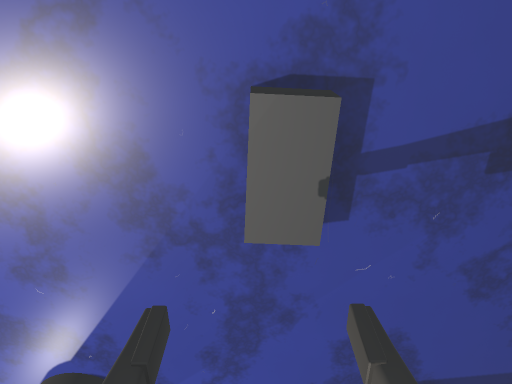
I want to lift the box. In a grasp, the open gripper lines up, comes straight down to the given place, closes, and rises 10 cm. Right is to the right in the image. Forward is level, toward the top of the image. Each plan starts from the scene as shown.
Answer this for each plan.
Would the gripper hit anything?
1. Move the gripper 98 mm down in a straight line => Yes.
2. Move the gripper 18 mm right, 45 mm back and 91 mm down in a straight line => No.
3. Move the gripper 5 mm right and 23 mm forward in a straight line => No.
